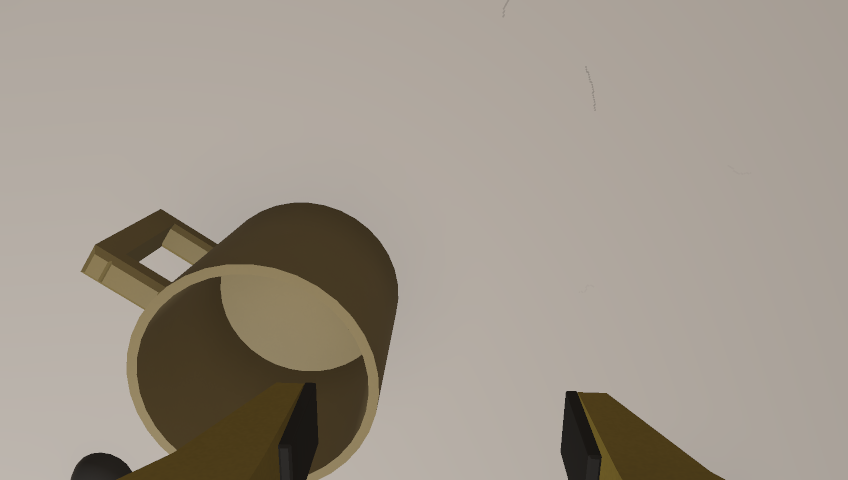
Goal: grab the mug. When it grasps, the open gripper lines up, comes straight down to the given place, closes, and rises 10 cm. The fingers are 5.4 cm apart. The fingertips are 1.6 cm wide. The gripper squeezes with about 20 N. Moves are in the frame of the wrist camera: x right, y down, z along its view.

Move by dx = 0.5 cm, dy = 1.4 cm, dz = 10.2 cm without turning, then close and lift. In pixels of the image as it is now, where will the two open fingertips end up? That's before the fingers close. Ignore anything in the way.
(376, 375) and (516, 380)

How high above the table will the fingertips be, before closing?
5.5 cm

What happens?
A finger hits the mug on the way in.

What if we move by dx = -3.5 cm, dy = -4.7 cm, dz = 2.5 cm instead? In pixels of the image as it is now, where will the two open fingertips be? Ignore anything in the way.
(201, 206) and (407, 211)

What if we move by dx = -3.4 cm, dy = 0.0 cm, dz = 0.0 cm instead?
(165, 413) and (408, 421)

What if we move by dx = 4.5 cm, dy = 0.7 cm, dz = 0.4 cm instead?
(518, 438) and (759, 447)
